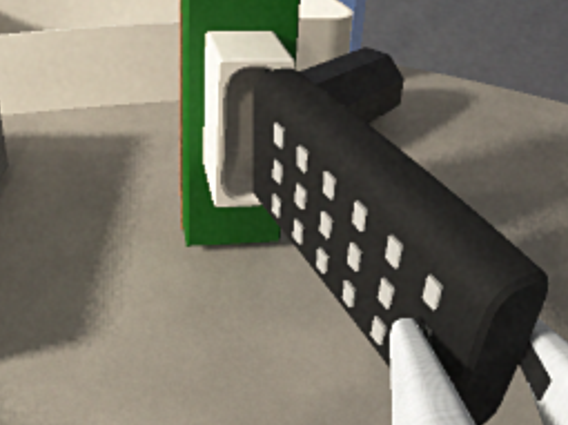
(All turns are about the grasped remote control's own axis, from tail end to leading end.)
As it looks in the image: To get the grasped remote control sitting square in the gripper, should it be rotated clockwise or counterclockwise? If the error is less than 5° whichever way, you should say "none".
none
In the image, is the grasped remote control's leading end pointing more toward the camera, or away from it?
away
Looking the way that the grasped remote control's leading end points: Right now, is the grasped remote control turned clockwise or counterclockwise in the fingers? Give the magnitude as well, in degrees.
counterclockwise, 3.1°
